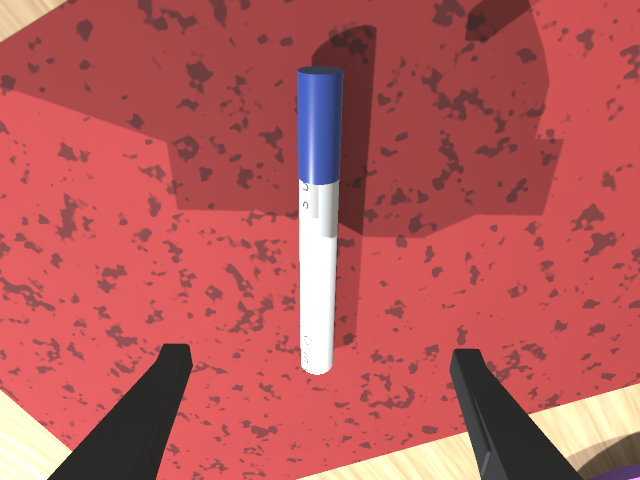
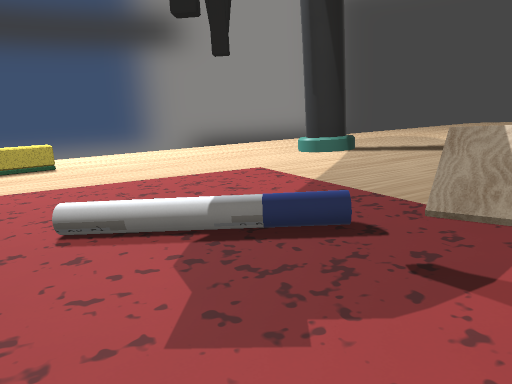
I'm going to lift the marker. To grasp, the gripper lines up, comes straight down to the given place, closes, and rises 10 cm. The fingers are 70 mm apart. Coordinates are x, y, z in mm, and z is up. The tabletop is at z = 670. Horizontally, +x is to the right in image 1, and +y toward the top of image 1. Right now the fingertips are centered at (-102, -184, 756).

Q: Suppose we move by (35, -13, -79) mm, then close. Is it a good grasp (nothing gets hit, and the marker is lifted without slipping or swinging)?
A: No.

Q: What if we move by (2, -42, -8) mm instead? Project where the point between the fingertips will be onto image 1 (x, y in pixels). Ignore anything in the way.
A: (328, 434)

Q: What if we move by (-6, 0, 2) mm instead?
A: (299, 362)

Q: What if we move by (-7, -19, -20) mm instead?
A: (300, 355)
